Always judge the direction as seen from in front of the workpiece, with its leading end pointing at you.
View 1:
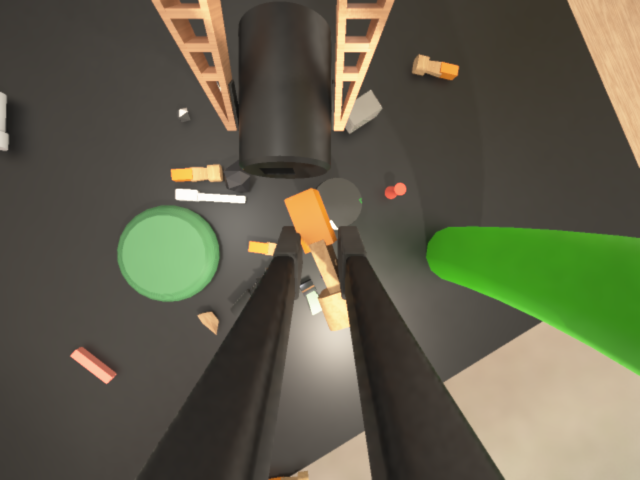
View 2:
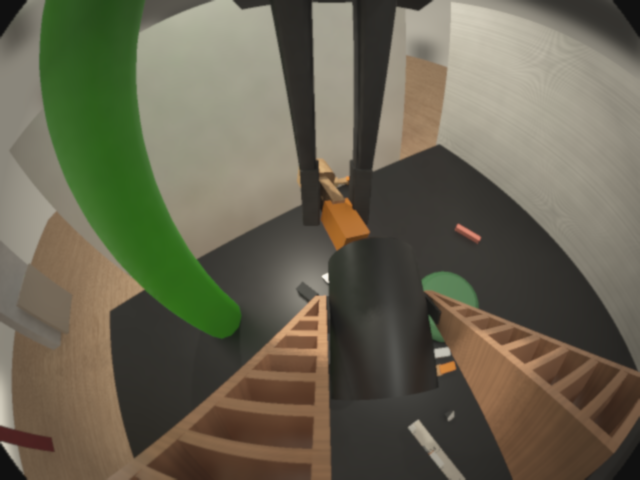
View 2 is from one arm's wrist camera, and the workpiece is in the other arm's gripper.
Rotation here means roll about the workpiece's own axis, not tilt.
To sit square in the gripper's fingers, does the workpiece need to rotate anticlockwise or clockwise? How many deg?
11 degrees anticlockwise
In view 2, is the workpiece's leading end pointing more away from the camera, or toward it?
toward
